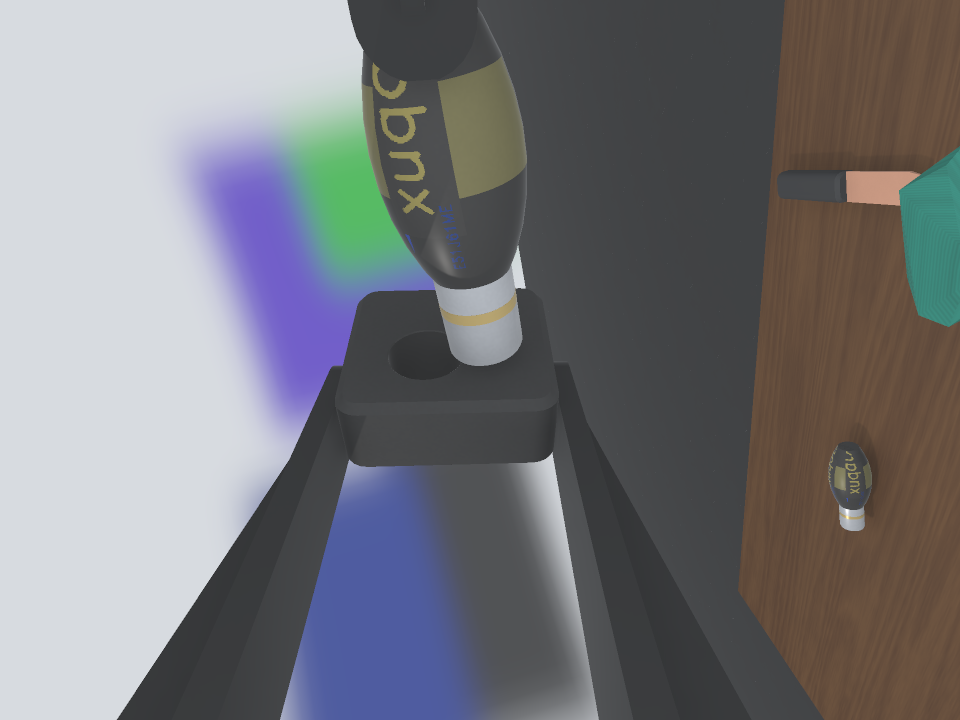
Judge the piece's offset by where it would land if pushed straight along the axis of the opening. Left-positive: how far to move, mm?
13.0 mm

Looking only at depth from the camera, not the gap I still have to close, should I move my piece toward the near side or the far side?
Toward the near side.

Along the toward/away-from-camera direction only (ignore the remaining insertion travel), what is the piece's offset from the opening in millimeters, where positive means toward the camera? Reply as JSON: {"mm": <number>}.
{"mm": -0.6}

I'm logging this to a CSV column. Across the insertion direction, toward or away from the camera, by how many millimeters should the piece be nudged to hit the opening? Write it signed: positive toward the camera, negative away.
0.6

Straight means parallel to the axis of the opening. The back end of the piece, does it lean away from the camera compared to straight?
Yes

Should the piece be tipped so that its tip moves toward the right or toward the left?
Its tip should move toward the left.

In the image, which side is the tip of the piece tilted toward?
Right
